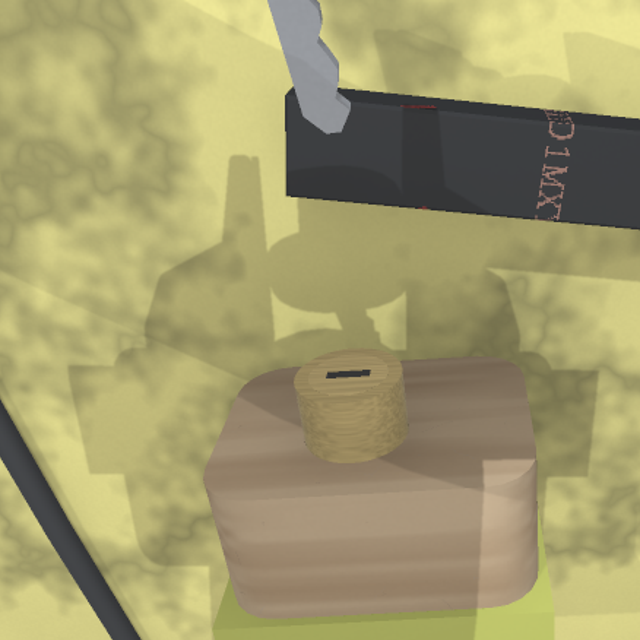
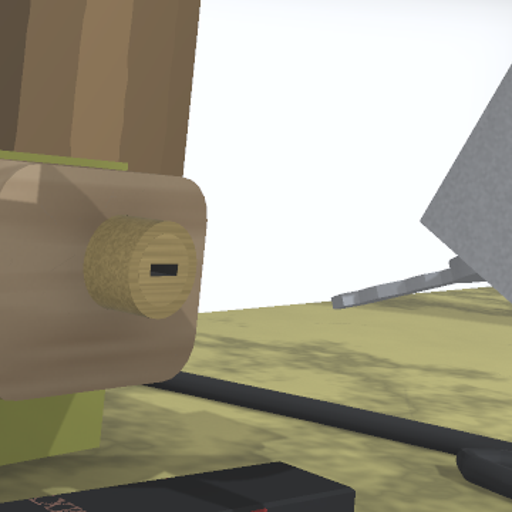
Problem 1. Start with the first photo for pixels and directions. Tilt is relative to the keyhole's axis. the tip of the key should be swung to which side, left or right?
left
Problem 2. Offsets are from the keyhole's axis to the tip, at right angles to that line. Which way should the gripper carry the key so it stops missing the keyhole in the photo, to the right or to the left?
It should carry it to the left.
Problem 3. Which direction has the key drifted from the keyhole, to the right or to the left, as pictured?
It has drifted to the right.
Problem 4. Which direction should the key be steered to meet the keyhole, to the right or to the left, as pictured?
It should be steered to the left.
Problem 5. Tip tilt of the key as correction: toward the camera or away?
As correction, the tip should be tilted 19° toward the camera.
